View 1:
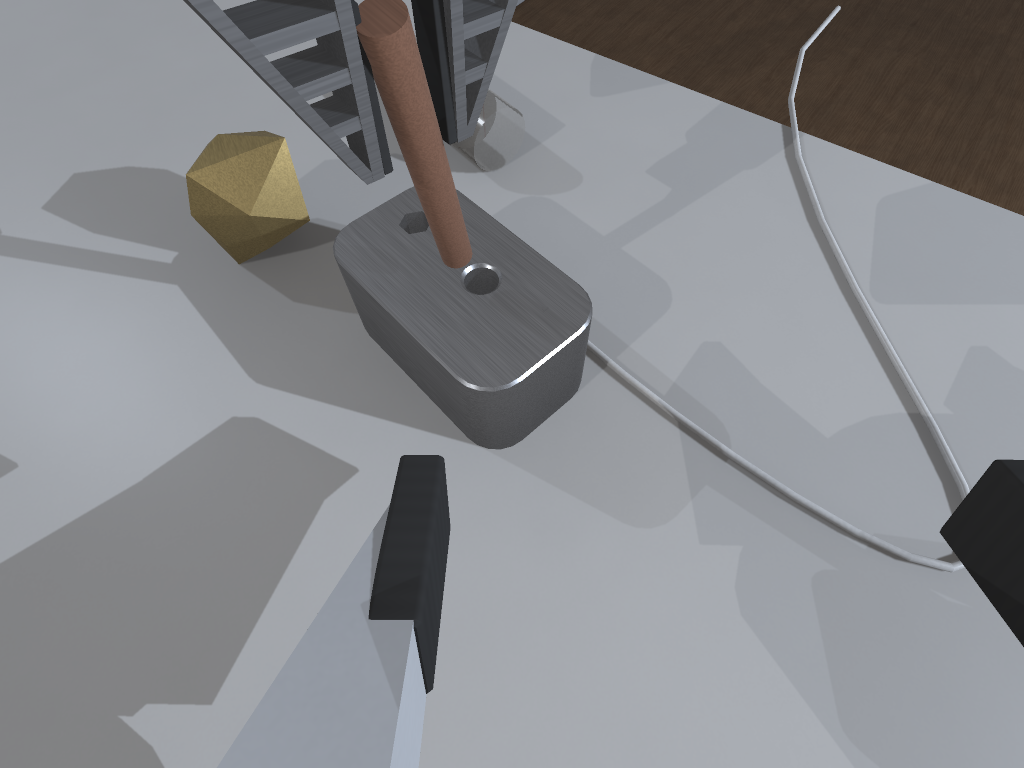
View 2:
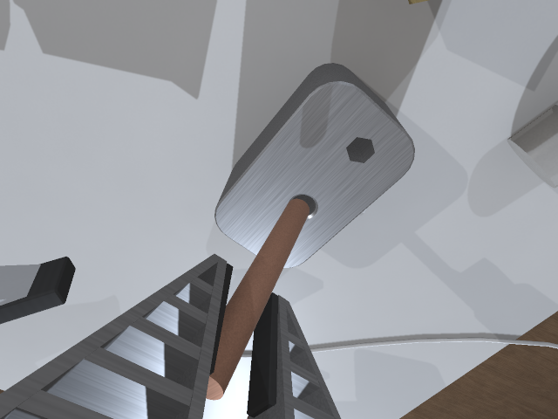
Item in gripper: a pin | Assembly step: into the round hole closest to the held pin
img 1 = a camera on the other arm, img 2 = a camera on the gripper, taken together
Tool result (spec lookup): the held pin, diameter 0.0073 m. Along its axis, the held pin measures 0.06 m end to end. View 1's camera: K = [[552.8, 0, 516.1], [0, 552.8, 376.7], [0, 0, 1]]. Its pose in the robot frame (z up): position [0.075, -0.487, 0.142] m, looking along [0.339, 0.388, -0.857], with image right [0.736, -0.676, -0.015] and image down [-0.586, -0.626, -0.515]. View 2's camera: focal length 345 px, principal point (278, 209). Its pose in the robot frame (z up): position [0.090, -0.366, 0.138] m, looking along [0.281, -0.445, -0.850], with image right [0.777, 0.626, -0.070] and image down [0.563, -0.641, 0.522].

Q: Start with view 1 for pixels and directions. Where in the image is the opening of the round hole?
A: (481, 278)
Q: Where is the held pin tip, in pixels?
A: (456, 254)
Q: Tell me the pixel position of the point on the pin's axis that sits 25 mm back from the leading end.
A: (435, 187)
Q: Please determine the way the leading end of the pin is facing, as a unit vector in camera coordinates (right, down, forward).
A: [0.06, 0.30, 0.95]
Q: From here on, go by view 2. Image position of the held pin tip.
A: (298, 209)
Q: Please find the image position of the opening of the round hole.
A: (302, 207)
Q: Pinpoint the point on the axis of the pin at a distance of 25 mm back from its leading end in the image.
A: (272, 257)
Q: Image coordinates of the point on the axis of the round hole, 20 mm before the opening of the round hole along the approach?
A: (301, 242)
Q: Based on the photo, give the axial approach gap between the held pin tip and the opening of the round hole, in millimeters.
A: 9.4 mm
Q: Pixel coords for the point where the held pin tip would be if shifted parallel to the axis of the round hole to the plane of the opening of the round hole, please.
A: (298, 194)
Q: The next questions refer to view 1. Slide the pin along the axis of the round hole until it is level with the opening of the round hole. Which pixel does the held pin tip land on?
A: (460, 281)
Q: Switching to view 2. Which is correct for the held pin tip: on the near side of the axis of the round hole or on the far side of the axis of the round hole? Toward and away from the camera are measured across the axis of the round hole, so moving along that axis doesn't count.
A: Near side
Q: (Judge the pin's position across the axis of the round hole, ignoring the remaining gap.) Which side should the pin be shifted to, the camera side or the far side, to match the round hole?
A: The far side, 4.9 mm.
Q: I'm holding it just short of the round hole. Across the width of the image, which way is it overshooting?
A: To the left.
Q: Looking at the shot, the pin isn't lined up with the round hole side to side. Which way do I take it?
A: Right
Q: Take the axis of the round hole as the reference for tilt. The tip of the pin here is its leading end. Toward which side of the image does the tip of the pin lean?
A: Right
